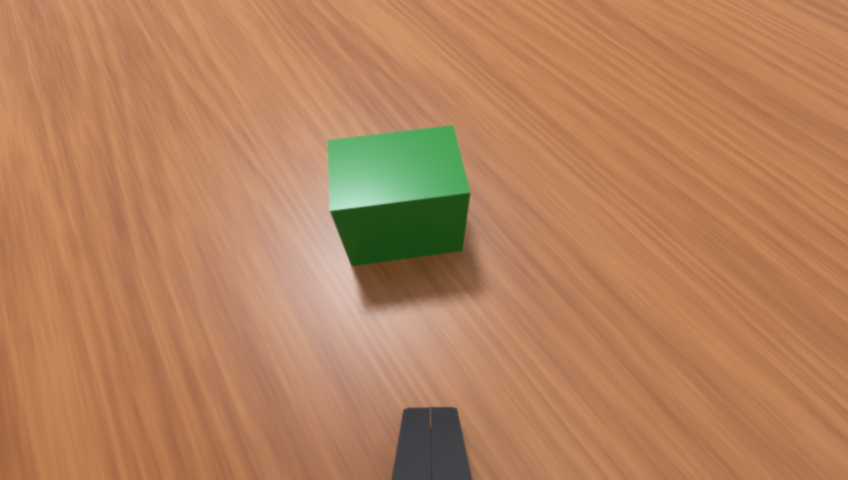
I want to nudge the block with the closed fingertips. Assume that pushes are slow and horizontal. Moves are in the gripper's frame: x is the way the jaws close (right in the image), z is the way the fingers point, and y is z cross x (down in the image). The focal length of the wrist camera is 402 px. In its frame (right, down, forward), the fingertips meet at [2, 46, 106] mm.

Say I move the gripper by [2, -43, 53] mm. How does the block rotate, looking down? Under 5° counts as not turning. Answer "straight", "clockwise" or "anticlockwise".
anticlockwise
